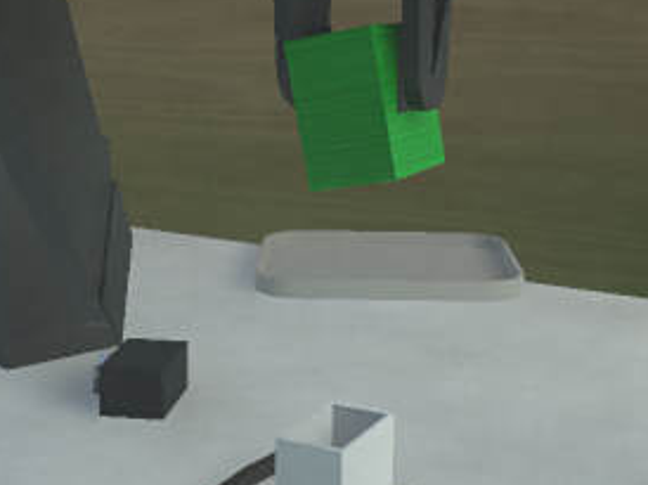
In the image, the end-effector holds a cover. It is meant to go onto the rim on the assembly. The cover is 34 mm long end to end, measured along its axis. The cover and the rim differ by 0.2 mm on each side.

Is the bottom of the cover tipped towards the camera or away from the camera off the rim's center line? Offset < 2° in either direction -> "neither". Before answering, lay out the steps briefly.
If it were straight, the cover would be seen about 81° from end-on
It's seen about 86° from end-on
Its top leans 86 - 81 = 5° away from the camera, so its bottom points towards the camera
Answer: towards
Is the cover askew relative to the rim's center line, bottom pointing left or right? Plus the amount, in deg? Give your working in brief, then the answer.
Bottom at (379, 176)
30 mm back along its center line: (358, 48)
If it were straight, that would be at (383, 46)
The difference has a component of 24.5 px left
At about 4.38 px/mm, that's 24.5 / 4.38 = 5.6 mm
Its top leans asin(5.6 / 30) = 11° that way, so its bottom points right
Answer: right, 11°
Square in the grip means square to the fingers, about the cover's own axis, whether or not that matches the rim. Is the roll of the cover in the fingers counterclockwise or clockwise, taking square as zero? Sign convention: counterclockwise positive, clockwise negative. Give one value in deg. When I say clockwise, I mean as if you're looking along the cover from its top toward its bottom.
-3
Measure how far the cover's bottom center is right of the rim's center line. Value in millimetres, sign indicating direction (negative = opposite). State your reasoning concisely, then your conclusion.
Bottom at (379, 176), rim at (336, 425)
Gap along the axis ≈ 51.5 mm
Pushed straight on, it lands at (374, 385)
Its miss has a component of 37.3 px right
Scale that way ≈ 4.3 px/mm
Offset = 37.3 / 4.3 = 8.7 mm
Answer: 8.7
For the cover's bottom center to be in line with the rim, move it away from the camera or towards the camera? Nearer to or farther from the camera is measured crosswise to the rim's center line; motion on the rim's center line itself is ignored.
towards
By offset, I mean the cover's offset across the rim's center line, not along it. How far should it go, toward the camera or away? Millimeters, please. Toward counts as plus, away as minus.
+26.5 mm
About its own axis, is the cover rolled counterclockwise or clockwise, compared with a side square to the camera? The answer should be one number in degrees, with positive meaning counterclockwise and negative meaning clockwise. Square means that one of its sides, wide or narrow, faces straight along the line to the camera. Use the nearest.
-24
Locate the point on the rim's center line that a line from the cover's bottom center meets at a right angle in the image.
(340, 196)
